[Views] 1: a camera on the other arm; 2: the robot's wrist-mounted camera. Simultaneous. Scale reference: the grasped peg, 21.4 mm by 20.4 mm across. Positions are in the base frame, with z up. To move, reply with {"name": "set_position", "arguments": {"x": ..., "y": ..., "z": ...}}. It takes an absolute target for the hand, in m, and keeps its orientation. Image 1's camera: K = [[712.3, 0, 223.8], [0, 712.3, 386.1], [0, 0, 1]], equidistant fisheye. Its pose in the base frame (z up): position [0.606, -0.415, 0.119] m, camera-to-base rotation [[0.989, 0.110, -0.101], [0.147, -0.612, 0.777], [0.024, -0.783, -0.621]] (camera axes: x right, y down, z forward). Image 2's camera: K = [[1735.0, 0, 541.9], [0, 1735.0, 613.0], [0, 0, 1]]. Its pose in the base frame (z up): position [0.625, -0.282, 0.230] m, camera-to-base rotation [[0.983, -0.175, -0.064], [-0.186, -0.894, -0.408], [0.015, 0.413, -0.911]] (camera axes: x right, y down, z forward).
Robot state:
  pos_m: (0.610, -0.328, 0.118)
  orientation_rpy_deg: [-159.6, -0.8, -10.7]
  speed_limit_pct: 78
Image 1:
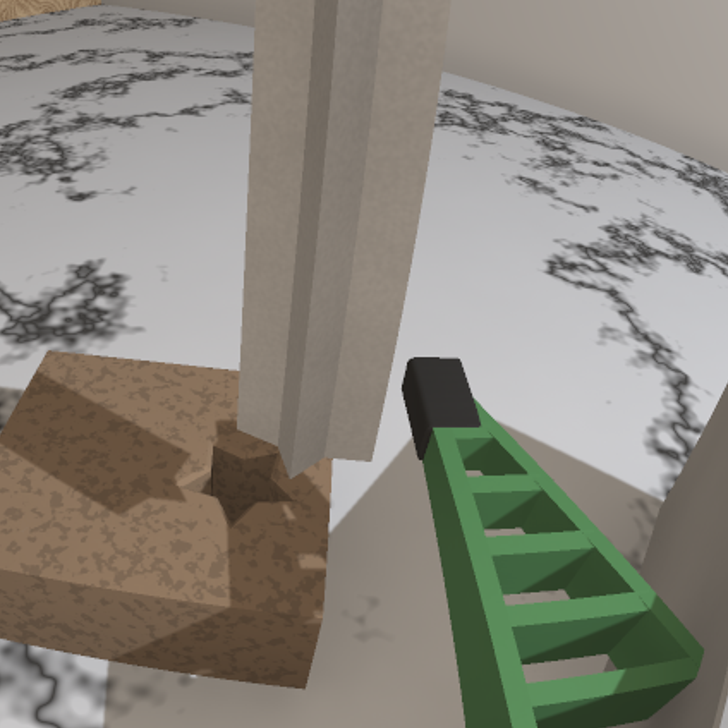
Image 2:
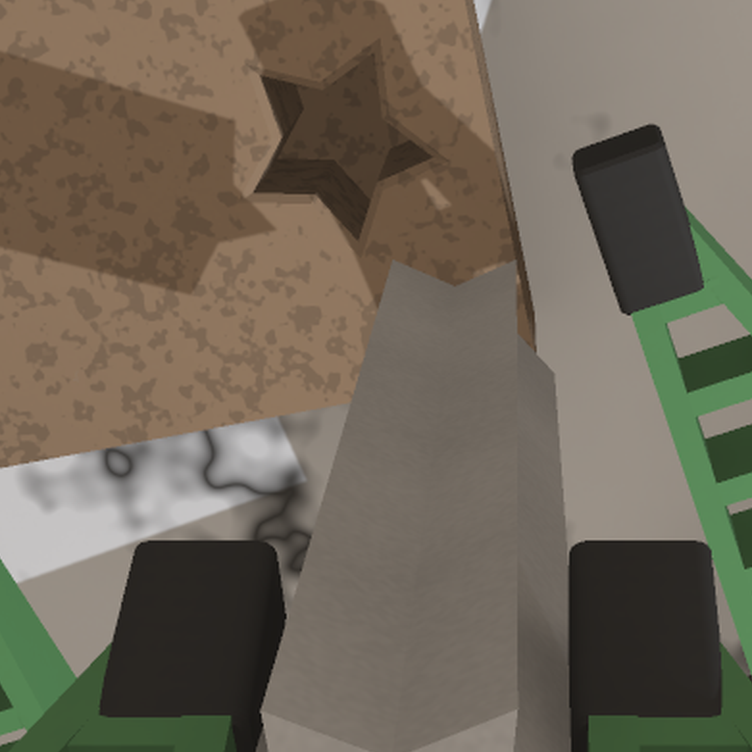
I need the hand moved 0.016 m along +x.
{"name": "set_position", "arguments": {"x": 0.626, "y": -0.328, "z": 0.118}}
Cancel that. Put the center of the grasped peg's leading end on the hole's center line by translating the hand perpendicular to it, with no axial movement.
{"name": "set_position", "arguments": {"x": 0.598, "y": -0.310, "z": 0.118}}
